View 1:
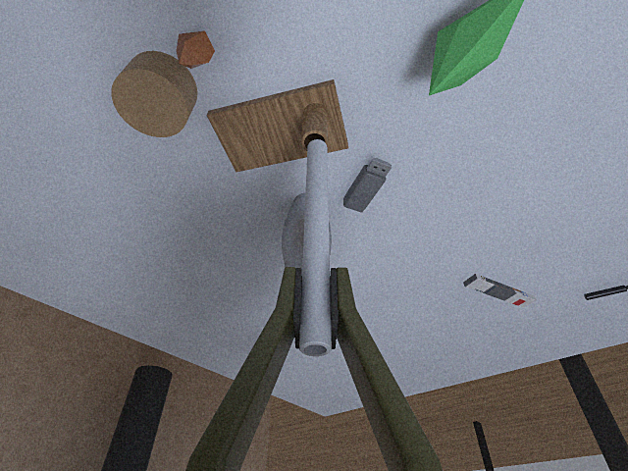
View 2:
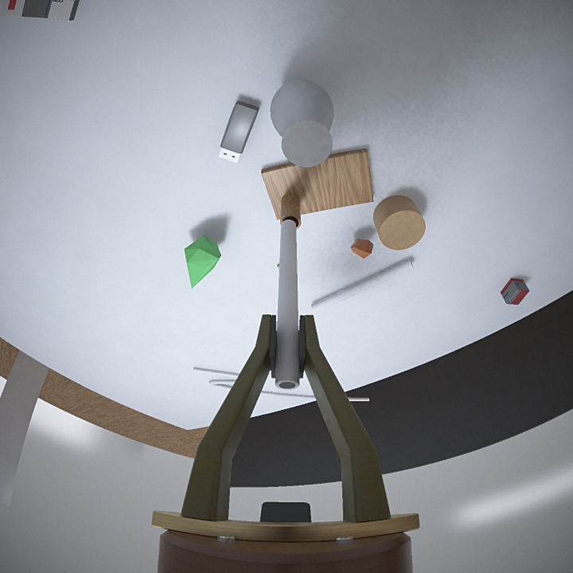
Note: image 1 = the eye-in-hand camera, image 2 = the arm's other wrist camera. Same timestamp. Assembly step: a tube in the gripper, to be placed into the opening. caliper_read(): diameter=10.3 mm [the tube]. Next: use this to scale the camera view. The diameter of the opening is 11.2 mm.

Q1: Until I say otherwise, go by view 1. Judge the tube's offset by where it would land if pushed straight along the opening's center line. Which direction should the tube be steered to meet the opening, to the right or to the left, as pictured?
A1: It should be steered to the left.
